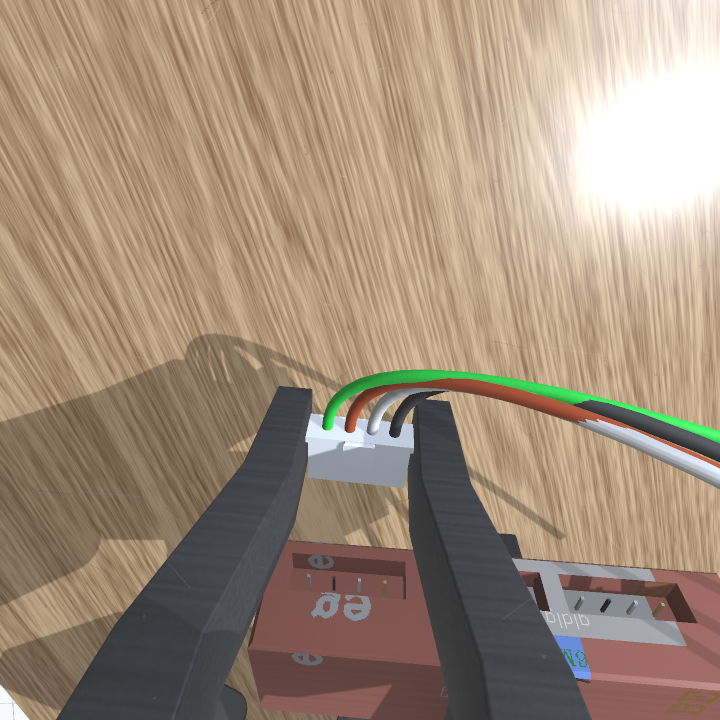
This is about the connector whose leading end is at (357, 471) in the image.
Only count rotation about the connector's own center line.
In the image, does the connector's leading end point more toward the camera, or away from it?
away

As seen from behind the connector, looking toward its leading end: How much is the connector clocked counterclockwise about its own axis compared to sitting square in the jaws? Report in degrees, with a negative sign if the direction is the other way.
-1.1
